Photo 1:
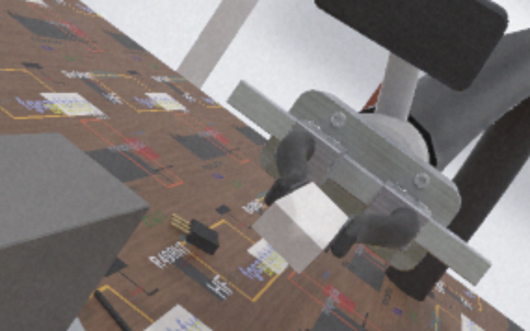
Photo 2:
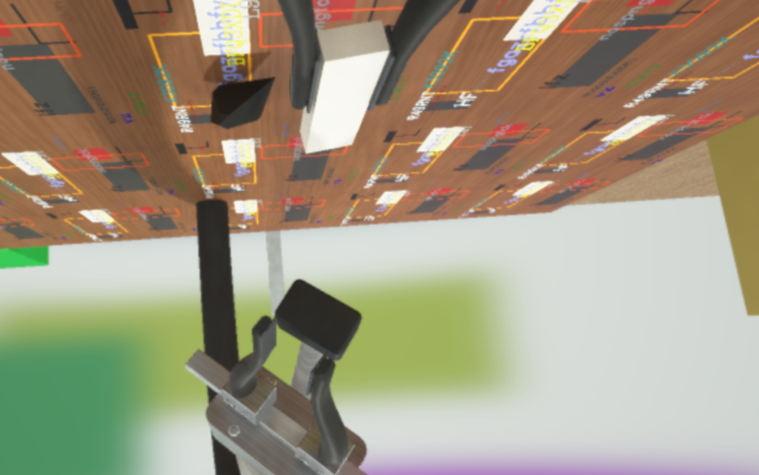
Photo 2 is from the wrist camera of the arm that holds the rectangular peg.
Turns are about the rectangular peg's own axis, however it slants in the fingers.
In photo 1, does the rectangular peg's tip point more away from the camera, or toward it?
Toward

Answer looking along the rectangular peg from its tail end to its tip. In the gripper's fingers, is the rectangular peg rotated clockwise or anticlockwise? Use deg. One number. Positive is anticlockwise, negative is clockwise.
8.2

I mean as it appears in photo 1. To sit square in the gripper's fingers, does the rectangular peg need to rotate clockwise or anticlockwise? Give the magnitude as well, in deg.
Anticlockwise, 8.2 degrees

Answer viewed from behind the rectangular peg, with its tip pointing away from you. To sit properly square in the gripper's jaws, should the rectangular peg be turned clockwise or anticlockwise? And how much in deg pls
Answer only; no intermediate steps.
Clockwise, 8.2 degrees

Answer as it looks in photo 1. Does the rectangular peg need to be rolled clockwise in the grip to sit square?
No
